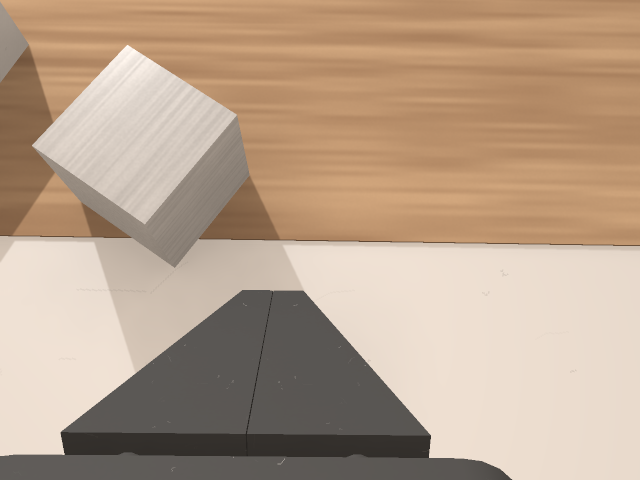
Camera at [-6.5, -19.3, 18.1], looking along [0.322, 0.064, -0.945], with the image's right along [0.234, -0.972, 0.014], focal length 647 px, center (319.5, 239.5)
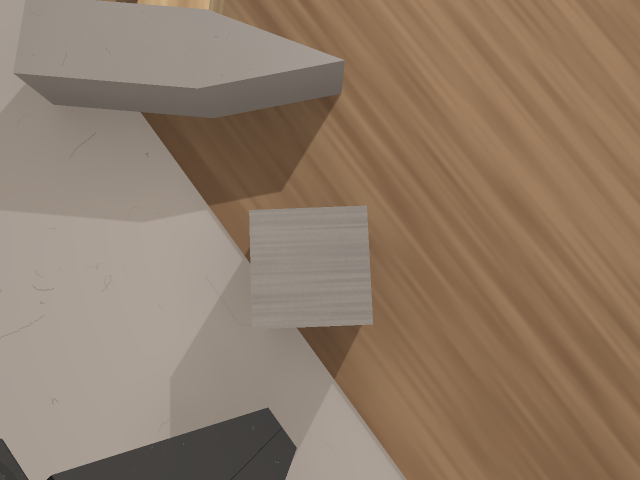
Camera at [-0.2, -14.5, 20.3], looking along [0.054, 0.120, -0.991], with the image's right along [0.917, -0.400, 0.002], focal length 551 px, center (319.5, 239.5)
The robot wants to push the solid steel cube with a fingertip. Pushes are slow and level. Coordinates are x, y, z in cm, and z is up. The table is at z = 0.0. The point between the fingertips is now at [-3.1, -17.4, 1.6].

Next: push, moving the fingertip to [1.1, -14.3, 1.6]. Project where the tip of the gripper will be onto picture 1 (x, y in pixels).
[205, 144]

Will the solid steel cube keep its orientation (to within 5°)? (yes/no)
no

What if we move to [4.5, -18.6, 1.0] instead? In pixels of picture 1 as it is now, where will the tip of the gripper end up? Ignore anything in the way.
[375, 89]

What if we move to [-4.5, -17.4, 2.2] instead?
[257, 362]
